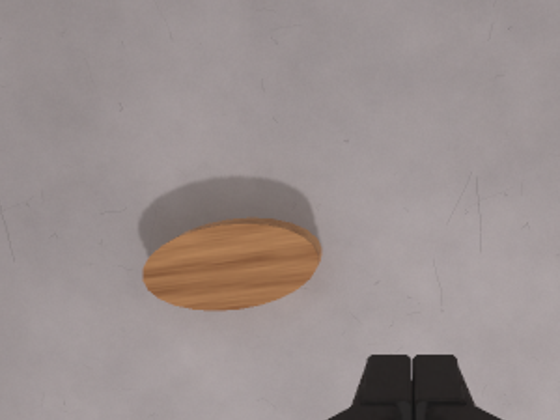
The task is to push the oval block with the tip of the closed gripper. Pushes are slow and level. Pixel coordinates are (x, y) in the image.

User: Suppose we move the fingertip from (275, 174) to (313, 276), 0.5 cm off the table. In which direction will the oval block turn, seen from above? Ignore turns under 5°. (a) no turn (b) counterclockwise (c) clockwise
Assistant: c
